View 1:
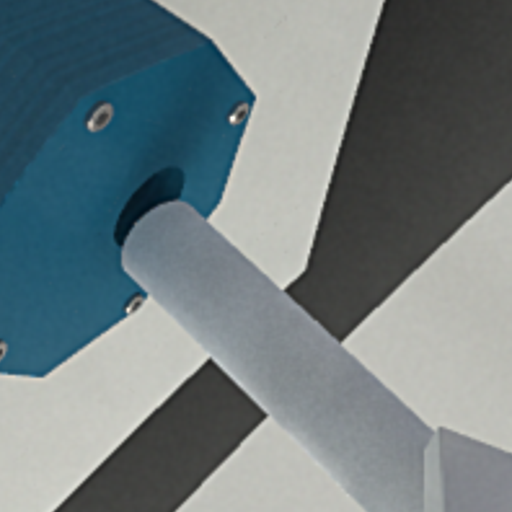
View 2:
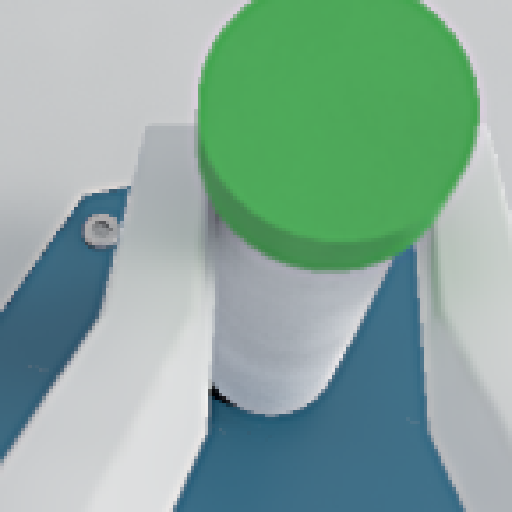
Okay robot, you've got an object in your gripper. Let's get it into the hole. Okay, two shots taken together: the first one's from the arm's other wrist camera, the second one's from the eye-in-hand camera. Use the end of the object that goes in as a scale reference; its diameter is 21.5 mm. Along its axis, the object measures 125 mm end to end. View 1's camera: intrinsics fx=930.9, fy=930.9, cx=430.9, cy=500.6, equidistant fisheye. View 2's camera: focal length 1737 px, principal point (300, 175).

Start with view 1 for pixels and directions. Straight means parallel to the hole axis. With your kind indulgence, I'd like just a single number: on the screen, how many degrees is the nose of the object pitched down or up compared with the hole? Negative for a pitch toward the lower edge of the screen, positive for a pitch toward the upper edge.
+4°
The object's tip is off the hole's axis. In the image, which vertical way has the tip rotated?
Up
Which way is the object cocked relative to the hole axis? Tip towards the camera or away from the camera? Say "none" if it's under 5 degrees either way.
Away
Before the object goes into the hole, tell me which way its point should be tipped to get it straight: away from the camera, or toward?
Toward
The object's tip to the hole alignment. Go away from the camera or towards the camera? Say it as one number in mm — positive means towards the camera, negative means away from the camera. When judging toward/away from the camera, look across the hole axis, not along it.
-2.3
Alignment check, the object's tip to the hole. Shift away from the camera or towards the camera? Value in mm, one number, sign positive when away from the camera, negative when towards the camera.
2.3
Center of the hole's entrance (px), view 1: (149, 207)
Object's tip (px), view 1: (156, 236)
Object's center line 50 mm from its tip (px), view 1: (294, 369)
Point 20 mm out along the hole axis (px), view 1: (209, 254)
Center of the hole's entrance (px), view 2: (251, 340)
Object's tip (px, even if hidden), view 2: (270, 349)
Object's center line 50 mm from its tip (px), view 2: (289, 282)
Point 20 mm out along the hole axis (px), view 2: (262, 292)
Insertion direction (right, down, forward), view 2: [-0.11, 0.46, 0.88]
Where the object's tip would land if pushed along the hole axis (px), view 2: (266, 365)
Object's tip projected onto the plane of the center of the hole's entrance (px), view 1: (135, 219)
